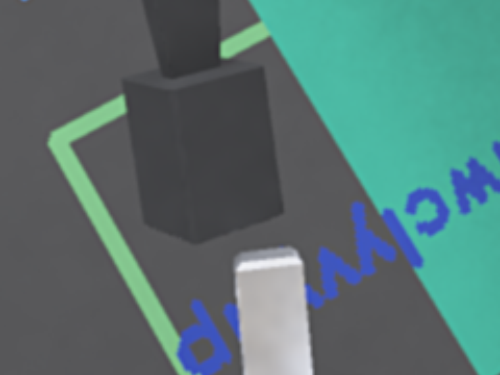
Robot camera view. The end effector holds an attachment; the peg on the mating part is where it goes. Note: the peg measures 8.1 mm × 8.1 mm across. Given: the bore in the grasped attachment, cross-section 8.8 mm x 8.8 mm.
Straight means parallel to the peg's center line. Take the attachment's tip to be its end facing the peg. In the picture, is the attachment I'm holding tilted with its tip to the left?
No

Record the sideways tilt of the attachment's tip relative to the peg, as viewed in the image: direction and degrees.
Right, 2.9°

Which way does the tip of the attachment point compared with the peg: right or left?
Right

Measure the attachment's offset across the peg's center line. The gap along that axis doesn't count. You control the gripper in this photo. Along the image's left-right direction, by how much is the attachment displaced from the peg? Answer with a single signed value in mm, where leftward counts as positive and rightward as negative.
+6 mm

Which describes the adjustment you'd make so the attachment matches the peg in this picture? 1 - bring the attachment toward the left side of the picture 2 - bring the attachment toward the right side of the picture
2

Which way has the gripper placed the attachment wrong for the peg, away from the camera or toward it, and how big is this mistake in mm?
Away from the camera, 7 mm.

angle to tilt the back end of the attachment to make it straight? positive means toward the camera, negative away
-8.3°

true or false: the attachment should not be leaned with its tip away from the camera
true

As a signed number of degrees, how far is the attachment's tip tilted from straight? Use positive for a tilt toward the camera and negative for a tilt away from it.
-8.3°
